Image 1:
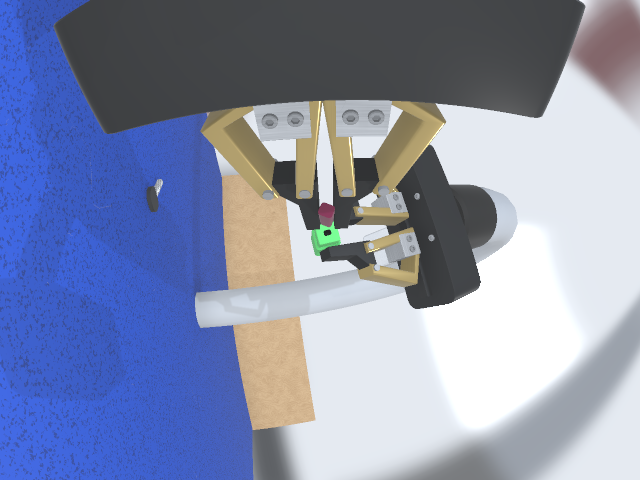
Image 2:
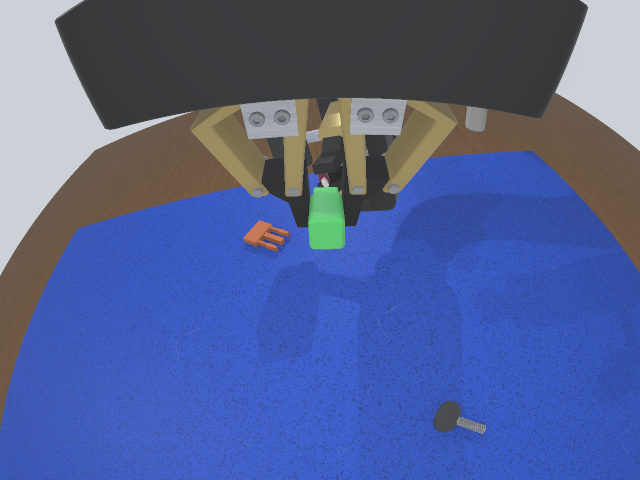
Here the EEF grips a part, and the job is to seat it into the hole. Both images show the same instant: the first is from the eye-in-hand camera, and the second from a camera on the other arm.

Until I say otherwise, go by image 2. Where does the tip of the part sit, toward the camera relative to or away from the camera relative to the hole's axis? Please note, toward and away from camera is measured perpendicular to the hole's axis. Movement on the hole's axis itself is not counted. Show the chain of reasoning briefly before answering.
Image 2: leading end at [325, 184], hole at [326, 198]
Image 1: leading end at [327, 223], hole at [327, 232]
Let g be the gap along the axis, d the offset away from image 2's camera, and s the offset to the right in image 2
s ≈ -0.1 mm
In image 2 it looks 8.3 mm out along the axis: 0.48 g - 0.88 d = 8.3
In image 1 it looks -1.7 mm across the axis (right is positive): -0.85 d - 0.53 s = -1.7
Solving: g = 21.1 mm, d = 2.1 mm
Final answer: Away
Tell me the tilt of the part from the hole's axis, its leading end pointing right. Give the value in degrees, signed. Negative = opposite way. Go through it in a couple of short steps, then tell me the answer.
Leading end at [325, 184]
20 mm back along its center line: [323, 174]
If it were straight, that would be at [325, 171]
The difference has a component of 2.4 px left
At about 1.5 px/mm, that's 2.4 / 1.5 = 1.6 mm
Its back end leans asin(1.6 / 20) = 5° that way, so its leading end points right
Final answer: 5
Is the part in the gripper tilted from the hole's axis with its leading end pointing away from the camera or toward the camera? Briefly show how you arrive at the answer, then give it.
Leading end at [325, 184]
20 mm back along its center line: [323, 174]
If it were straight, that would be at [325, 171]
The difference has a component of 3.0 px away from the camera
At about 1.37 px/mm, that's 3.0 / 1.37 = 2.2 mm
Its back end leans asin(2.2 / 20) = 6° that way, so its leading end points toward the camera
Final answer: Toward
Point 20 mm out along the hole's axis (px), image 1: [330, 223]
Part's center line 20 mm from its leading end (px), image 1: [326, 216]
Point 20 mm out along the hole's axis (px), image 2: [325, 182]
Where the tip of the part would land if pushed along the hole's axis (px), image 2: [326, 201]
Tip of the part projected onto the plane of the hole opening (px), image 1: [324, 233]
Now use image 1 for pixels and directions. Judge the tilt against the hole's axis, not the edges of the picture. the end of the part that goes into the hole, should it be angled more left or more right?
left
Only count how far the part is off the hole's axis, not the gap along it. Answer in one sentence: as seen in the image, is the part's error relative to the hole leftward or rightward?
Its error is leftward.
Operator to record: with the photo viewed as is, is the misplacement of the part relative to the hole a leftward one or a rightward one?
Leftward
